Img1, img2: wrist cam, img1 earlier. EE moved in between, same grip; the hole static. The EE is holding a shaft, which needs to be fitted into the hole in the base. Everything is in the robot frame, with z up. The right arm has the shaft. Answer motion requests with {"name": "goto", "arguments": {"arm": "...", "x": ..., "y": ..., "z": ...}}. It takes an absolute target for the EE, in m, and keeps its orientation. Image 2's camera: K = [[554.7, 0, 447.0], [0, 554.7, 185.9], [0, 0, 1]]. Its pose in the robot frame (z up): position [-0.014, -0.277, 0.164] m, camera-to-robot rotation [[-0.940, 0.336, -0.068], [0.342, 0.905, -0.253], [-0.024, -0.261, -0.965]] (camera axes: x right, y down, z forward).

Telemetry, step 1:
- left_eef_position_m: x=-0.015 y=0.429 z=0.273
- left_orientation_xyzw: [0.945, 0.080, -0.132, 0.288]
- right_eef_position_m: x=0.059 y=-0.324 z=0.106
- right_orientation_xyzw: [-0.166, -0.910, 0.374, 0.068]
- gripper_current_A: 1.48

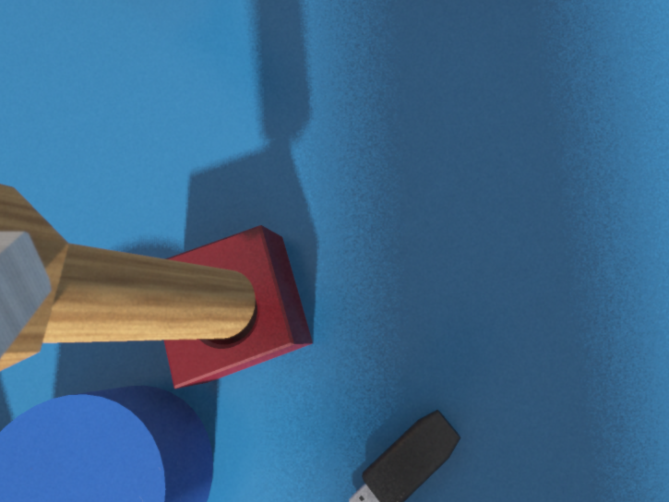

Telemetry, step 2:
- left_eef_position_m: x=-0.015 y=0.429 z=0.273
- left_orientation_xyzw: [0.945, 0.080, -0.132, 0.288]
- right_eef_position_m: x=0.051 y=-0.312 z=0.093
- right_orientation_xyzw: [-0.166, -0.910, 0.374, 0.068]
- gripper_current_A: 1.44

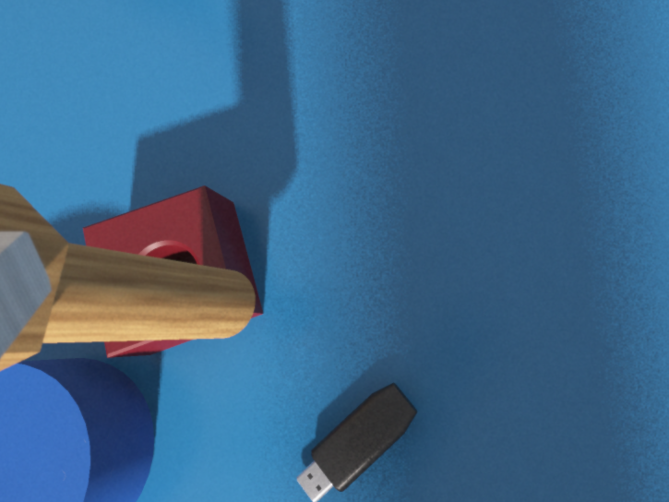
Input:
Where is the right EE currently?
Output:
x=0.051 y=-0.312 z=0.093
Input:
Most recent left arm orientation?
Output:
[0.945, 0.080, -0.132, 0.288]
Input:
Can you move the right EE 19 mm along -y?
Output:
{"name": "goto", "arguments": {"arm": "right", "x": 0.051, "y": -0.331, "z": 0.093}}
